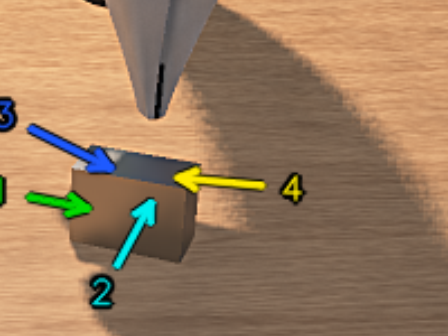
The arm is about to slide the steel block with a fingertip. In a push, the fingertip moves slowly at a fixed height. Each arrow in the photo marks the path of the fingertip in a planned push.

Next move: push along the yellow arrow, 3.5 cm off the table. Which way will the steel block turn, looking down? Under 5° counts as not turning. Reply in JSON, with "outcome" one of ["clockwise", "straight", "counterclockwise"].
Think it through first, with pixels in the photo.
The push goes from (262, 185) to (178, 177).
In the photo, it goes mostly left.
The center of mass is at (134, 202). Projected to the push's height, it's at (136, 173).
The push's line passes through the center of mass.
Pushing left, through the center of mass, slides it with almost no turn.
Answer: {"outcome": "straight"}
